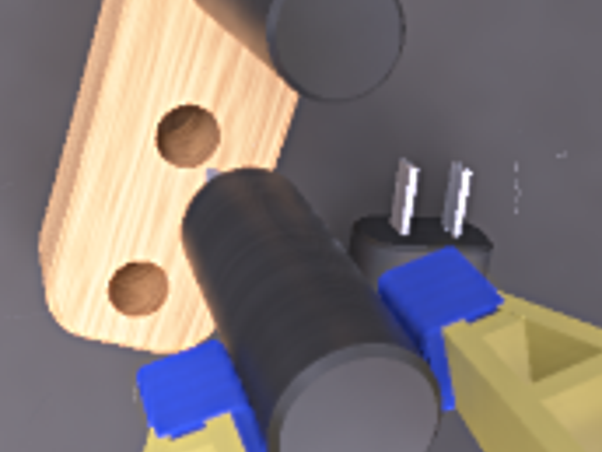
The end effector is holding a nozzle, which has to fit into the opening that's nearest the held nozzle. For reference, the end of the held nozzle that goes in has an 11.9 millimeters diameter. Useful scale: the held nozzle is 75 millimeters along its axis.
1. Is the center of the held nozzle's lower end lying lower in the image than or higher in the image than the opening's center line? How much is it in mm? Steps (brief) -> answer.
Tip at [211, 174], opening at [187, 136]
Gap along the axis ≈ 19.8 mm
Pushed straight in, it lands at [187, 137]
Its miss has a component of 0.5 px toward the bottom of the picture
Scale that way ≈ 5.26 px/mm
Offset = 0.5 / 5.26 = 0.1 mm
Final answer: 0.1 mm lower

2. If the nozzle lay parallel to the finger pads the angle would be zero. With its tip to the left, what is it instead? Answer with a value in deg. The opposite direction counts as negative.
-1
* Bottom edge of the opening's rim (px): [184, 168]
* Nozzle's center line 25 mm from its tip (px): [248, 234]
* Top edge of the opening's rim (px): [191, 104]
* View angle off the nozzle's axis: 24°
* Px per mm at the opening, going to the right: 5.3
